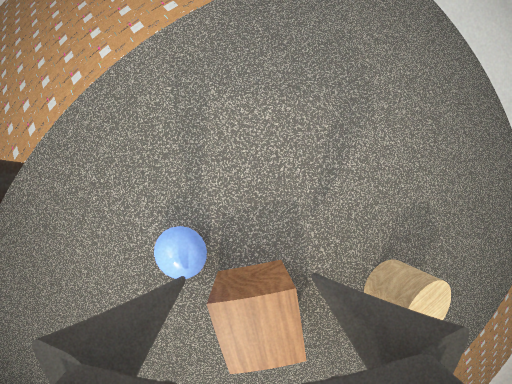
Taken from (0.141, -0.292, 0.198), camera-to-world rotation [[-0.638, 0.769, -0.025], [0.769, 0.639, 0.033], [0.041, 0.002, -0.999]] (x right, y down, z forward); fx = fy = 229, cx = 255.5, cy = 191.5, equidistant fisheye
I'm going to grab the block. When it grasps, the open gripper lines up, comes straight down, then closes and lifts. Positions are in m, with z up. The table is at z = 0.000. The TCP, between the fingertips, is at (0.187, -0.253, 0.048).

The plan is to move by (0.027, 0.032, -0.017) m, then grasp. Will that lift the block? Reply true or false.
true

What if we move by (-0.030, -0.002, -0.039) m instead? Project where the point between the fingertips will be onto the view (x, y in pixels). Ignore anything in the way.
(268, 234)

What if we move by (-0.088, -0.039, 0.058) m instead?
(310, 117)

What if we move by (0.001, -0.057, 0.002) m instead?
(181, 229)

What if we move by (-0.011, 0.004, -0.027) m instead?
(261, 260)

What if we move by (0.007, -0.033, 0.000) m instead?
(204, 257)

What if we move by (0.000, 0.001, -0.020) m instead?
(248, 270)
